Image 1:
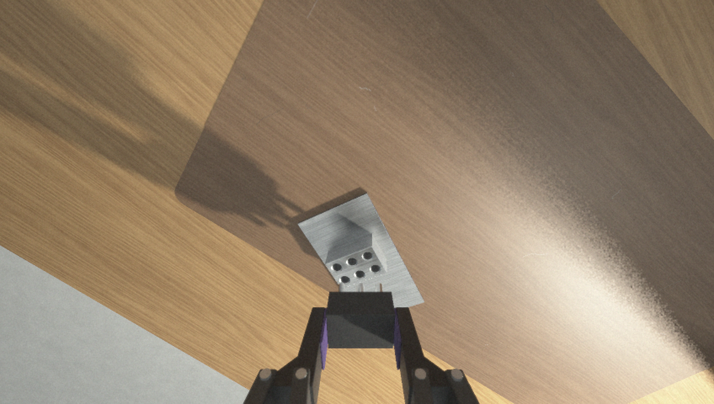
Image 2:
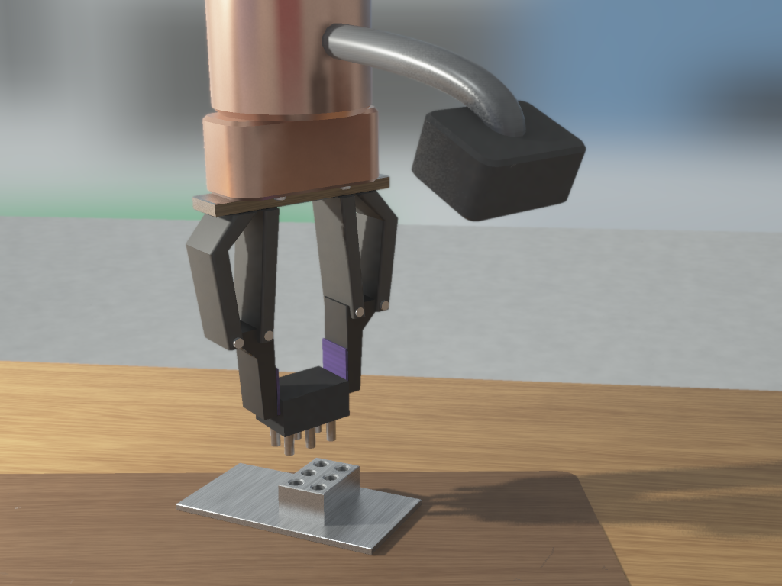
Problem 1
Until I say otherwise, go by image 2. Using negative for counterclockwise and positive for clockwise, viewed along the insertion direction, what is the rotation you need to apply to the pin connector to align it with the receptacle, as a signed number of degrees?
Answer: -26°
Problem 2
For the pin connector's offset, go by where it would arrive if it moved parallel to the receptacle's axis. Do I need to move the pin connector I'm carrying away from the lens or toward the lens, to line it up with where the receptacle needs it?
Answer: I need to move it toward the lens.
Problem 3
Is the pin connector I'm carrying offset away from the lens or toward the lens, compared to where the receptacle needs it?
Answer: It's offset away from the lens.
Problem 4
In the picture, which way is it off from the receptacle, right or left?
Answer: left
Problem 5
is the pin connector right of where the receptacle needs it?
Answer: no
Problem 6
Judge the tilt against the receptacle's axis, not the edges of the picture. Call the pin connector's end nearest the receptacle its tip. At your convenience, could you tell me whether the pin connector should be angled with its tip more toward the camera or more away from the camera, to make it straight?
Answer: Toward
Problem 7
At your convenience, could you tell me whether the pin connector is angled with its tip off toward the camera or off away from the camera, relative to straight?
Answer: Away
